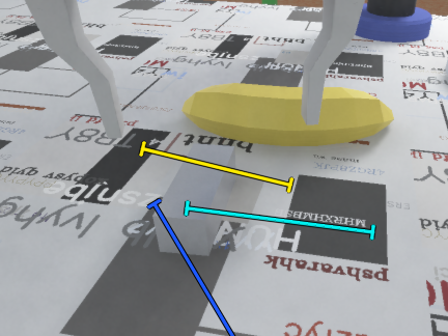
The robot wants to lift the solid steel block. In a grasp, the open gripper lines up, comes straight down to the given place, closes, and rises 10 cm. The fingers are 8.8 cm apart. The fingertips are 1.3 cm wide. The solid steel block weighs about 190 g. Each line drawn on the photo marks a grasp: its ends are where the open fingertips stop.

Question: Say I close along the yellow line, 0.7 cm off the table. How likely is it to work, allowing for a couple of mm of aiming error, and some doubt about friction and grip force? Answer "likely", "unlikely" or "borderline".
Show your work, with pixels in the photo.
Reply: Open fingertips: [142, 148] and [290, 185]
Way in: clear.
The fingers overlap it by 1.3 cm from their tips.
Width at the pads: 2.2 cm
Once gripped, the pads press on it about 10° from head-on.
Weight: about 190 g
Center of mass: [200, 194], 2.7 cm horizontally from the middle of where it's gripped
The pads can hold that.
Answer: likely
